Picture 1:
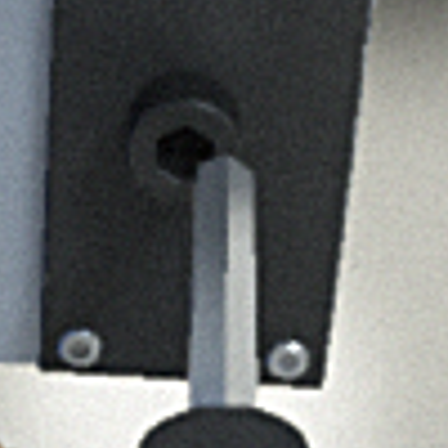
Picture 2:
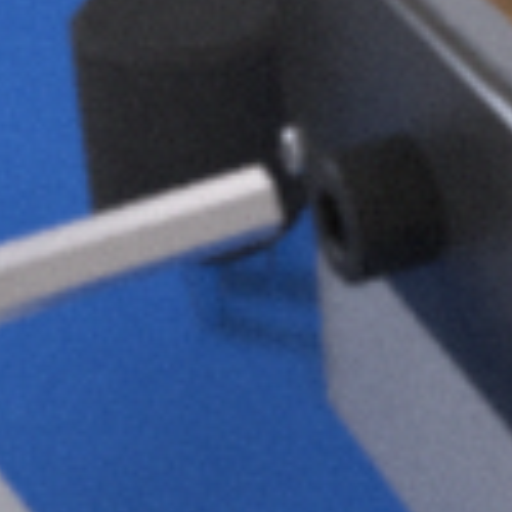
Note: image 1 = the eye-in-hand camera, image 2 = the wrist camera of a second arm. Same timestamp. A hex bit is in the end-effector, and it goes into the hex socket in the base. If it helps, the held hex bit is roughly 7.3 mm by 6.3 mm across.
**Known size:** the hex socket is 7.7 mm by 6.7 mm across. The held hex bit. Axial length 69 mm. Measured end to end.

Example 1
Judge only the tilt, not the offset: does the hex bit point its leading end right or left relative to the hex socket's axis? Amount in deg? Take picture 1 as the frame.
Right, 1°
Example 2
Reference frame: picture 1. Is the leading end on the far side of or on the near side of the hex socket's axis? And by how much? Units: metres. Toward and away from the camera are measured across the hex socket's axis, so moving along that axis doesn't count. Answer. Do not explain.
0.000 m
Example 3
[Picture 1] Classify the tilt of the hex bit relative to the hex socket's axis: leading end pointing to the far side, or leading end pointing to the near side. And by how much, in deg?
Near side, 1°
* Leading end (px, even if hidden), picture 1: [223, 180]
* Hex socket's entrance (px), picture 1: [184, 155]
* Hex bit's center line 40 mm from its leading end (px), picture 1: [221, 367]
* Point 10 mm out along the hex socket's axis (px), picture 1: [183, 192]
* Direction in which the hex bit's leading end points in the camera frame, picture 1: [0.03, -0.48, 0.88]
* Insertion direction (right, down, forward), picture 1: [0.01, -0.46, 0.89]
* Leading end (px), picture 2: [271, 200]
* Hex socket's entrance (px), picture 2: [331, 222]
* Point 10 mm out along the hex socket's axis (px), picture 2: [241, 248]
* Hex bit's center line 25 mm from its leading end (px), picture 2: [35, 273]
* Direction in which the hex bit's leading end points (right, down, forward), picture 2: [0.87, -0.25, 0.43]
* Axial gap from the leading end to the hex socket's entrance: 0.006 m
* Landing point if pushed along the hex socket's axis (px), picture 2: [328, 183]
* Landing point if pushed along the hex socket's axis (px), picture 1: [222, 157]
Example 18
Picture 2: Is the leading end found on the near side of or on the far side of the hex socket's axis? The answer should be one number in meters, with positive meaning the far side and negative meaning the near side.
-0.003
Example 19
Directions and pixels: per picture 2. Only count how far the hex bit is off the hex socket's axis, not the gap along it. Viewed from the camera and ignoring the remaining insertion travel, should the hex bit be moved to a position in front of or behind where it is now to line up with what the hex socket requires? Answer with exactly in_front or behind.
behind
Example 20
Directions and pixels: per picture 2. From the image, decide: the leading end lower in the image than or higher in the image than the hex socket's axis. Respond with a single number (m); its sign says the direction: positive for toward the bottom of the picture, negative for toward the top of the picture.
-0.004
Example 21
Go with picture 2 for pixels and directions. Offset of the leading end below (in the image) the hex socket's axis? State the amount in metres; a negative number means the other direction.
-0.004
